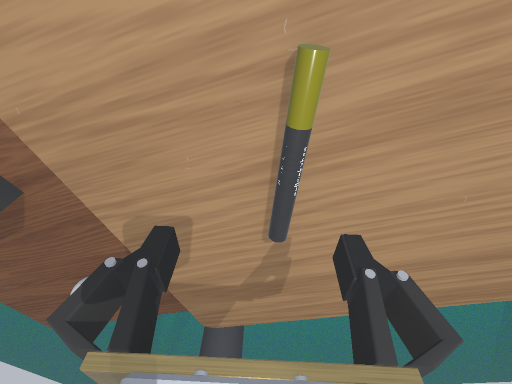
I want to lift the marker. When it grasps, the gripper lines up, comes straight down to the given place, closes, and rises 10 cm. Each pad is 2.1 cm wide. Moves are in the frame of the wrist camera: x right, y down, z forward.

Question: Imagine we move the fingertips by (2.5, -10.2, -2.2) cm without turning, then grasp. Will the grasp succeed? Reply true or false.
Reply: true

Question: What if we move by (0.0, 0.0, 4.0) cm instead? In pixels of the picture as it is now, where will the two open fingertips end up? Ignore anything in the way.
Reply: (194, 228) and (318, 234)

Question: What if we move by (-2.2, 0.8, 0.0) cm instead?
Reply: (140, 252) and (298, 259)

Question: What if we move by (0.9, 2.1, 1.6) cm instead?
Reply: (198, 266) and (341, 272)

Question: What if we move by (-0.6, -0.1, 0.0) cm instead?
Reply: (167, 236) and (326, 244)
